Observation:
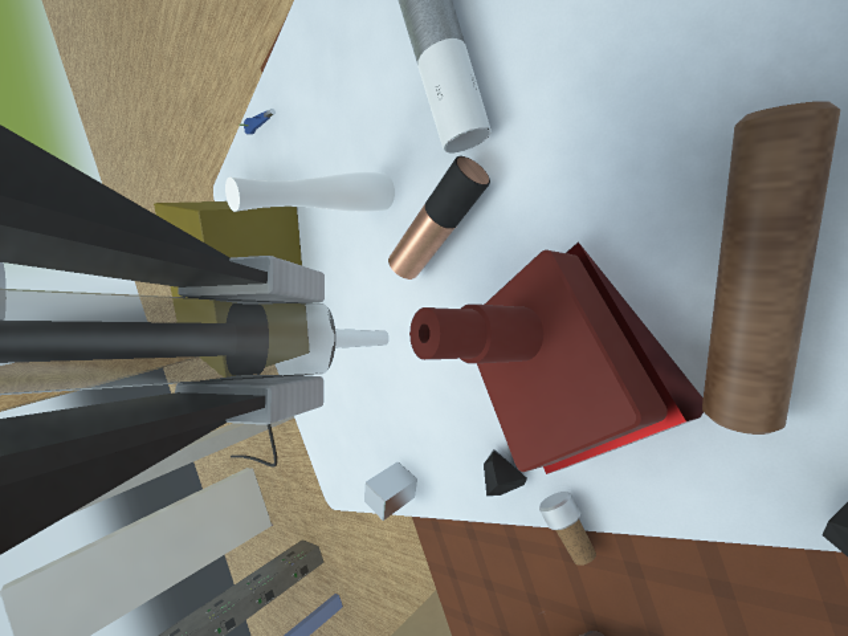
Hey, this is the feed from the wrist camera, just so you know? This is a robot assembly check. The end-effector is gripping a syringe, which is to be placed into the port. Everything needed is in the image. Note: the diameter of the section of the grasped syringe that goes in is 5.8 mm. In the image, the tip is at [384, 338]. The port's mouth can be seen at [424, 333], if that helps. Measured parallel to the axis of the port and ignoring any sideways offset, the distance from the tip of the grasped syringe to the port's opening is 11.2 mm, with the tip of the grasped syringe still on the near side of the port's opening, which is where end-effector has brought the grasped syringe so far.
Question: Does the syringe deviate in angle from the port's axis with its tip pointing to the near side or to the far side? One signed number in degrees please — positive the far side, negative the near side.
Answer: 3
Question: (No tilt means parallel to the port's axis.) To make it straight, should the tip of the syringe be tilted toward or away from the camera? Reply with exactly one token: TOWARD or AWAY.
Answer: TOWARD
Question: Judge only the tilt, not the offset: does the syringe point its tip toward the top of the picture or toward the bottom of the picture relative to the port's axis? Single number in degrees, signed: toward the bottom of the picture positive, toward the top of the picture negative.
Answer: 0
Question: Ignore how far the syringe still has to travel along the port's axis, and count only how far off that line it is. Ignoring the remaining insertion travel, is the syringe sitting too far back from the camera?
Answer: Yes.
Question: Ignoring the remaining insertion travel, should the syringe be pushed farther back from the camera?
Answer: No.
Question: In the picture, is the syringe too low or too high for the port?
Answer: It's too low in the picture.
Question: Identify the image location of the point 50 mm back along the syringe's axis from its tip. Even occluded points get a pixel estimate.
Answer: [207, 339]
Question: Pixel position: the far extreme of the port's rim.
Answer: [418, 333]
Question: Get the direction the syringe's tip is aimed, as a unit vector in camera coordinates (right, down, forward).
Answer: [0.79, 0.02, 0.61]
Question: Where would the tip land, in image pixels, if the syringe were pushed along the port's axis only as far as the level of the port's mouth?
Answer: [414, 338]
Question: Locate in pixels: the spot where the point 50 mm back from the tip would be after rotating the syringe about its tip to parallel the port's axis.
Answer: [206, 338]
